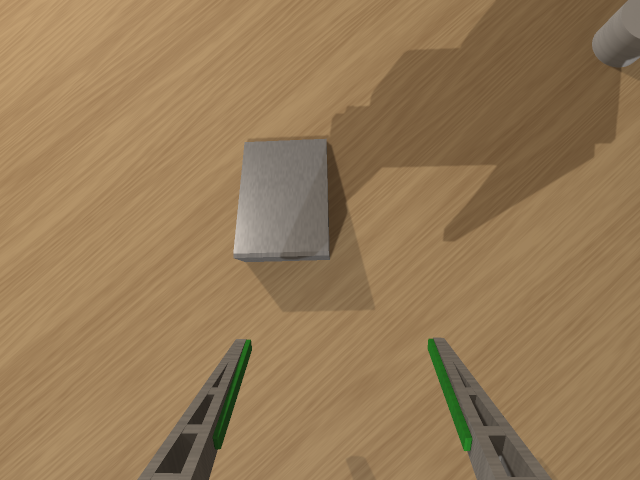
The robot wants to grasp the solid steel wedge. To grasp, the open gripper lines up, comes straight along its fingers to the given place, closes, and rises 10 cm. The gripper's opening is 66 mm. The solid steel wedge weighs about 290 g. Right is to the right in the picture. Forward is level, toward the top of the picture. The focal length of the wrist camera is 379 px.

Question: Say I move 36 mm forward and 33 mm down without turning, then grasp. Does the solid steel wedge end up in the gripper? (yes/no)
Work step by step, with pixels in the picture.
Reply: Open fingertips: [268, 258] and [407, 255]
Their height above the table: 13 mm
Way in: a finger hits the solid steel wedge at [256, 258].
Answer: no
